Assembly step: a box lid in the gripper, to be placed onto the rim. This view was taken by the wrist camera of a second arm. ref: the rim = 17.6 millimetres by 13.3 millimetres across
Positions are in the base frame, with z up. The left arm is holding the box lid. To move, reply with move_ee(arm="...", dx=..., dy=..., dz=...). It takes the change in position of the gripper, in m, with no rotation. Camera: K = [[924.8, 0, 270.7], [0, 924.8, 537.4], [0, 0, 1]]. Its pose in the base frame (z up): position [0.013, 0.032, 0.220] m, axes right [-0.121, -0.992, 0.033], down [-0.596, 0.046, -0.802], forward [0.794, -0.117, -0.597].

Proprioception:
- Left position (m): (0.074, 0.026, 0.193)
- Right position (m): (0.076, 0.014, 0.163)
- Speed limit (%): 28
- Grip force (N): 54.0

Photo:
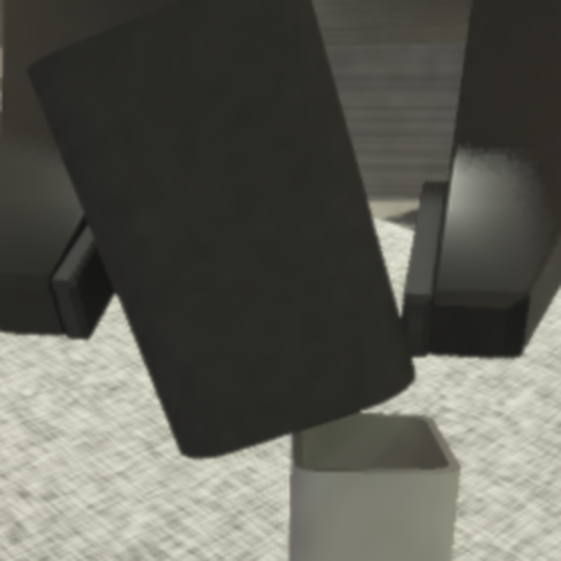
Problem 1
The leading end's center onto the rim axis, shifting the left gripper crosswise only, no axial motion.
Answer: move_ee(arm="left", dx=0.004, dy=-0.007, dz=-0.001)

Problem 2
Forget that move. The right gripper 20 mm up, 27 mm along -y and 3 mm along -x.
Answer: move_ee(arm="right", dx=-0.003, dy=-0.027, dz=0.020)
